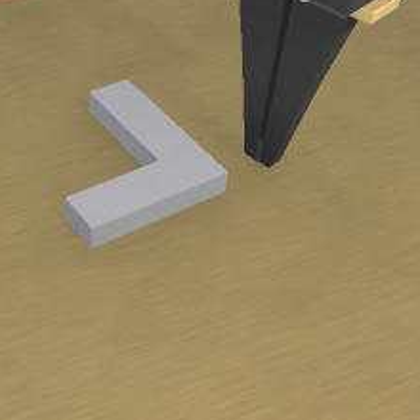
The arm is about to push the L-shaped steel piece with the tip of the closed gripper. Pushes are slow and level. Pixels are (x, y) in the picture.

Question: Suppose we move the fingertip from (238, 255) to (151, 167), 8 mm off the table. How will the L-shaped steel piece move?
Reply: It slides along with almost no turn.
